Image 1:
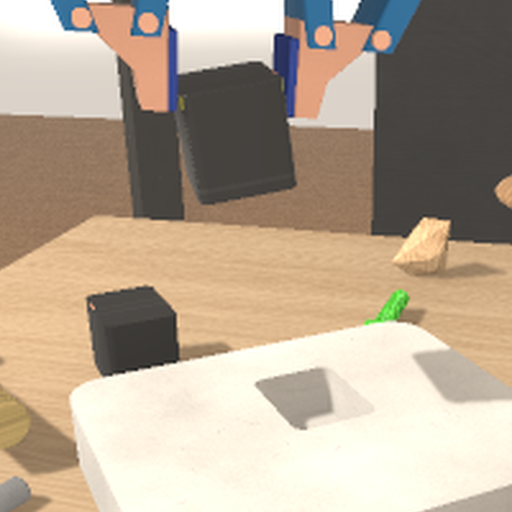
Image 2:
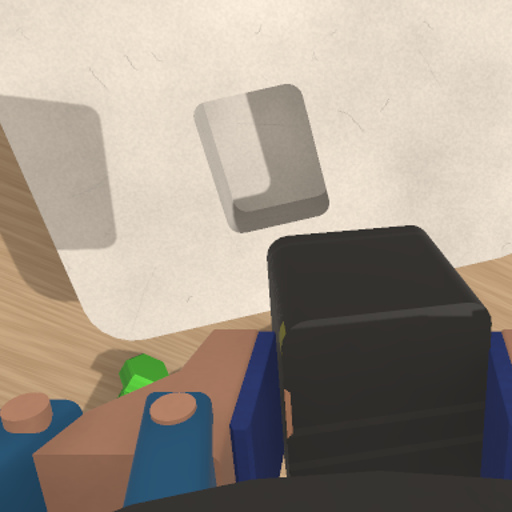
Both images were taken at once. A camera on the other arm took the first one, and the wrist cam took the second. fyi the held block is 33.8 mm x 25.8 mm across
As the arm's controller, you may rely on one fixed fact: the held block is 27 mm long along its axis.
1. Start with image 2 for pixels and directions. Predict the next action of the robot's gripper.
Swing the held block's rear end 6.9° left, pivoting on its leading end. Roll it 11.6° counterclockwise, as seen from its rear end. Shift the held block 18.5 mm left and 8.1 mm closer to the camera. Then slide it straight in.
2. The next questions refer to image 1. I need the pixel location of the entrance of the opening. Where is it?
(313, 396)
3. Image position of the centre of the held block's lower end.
(239, 180)
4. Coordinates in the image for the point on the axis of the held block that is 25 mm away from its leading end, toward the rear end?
(223, 85)
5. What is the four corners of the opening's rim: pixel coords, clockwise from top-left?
(251, 381), (327, 365), (380, 411), (296, 431)
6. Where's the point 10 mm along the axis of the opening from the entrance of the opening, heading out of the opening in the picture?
(313, 366)
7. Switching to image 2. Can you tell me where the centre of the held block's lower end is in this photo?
(351, 326)
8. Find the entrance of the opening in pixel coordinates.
(263, 161)
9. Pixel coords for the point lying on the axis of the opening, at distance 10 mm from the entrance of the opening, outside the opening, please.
(261, 173)
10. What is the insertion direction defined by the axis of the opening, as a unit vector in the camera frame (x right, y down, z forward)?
[-0.10, -0.38, 0.92]
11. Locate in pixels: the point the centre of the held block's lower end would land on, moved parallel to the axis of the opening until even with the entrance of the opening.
(337, 195)
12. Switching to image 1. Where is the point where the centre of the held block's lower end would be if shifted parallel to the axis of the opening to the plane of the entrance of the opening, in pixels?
(249, 388)
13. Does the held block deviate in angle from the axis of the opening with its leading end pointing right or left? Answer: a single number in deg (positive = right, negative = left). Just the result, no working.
6.7
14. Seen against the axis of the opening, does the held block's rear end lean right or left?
left
